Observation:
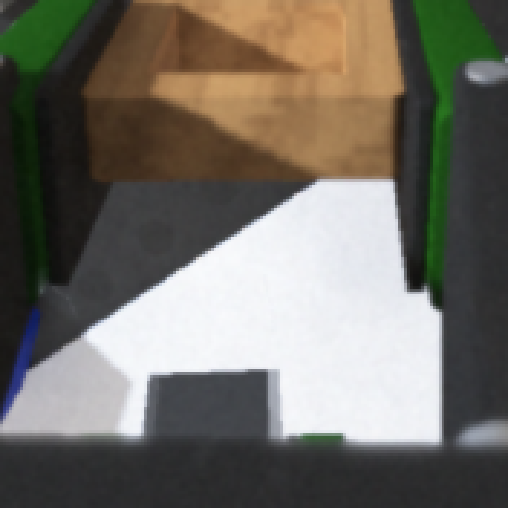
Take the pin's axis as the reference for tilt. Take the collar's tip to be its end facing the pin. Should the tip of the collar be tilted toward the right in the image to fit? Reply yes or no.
no
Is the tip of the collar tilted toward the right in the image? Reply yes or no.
yes
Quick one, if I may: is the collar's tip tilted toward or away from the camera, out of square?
Toward
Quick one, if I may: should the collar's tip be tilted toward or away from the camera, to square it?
Away
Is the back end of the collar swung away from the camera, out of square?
Yes
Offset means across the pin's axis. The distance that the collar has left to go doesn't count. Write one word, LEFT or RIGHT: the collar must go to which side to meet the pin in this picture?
LEFT
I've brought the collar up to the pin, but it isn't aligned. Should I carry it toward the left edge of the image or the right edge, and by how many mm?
The left edge, 6.9 mm
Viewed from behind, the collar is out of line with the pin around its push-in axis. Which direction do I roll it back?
Counterclockwise
